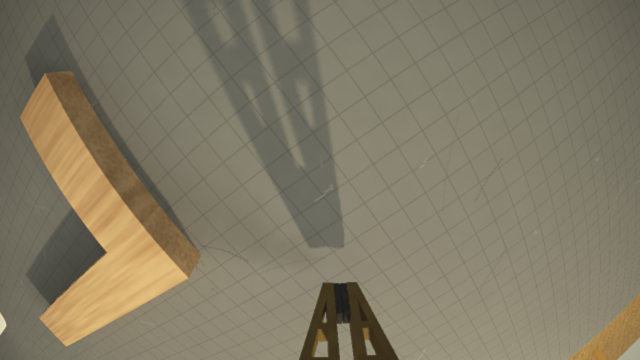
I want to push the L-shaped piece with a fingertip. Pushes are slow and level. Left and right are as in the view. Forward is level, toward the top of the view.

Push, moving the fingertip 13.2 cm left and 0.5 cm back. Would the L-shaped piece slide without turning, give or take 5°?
Yes.

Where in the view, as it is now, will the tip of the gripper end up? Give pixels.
[78, 273]
